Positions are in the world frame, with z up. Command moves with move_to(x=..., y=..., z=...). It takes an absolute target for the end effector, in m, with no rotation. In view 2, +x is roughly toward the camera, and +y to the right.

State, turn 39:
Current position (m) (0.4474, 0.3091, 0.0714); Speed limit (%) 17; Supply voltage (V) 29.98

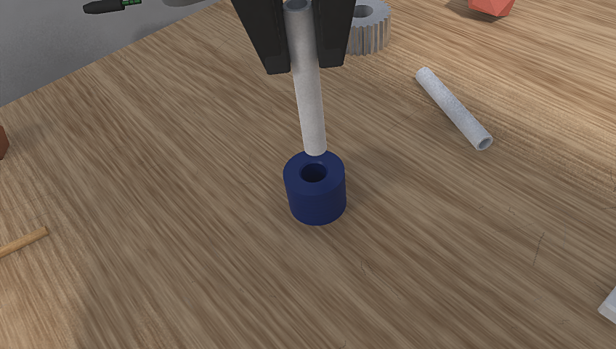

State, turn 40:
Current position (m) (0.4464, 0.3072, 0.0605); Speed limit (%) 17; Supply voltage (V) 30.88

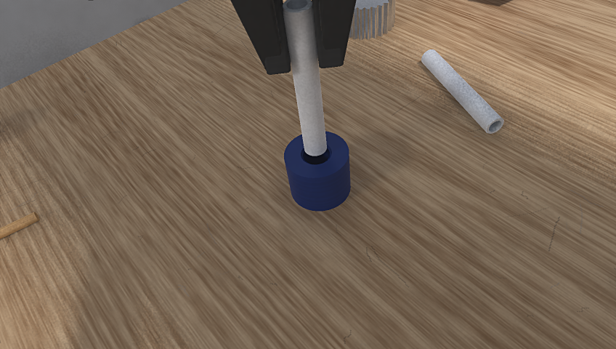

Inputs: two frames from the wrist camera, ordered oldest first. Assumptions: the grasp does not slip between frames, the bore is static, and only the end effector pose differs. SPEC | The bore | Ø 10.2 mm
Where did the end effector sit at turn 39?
(0.4474, 0.3091, 0.0714)
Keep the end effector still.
move_to(x=0.4464, y=0.3072, z=0.0605)
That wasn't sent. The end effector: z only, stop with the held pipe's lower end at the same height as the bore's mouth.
move_to(x=0.4464, y=0.3072, z=0.0584)
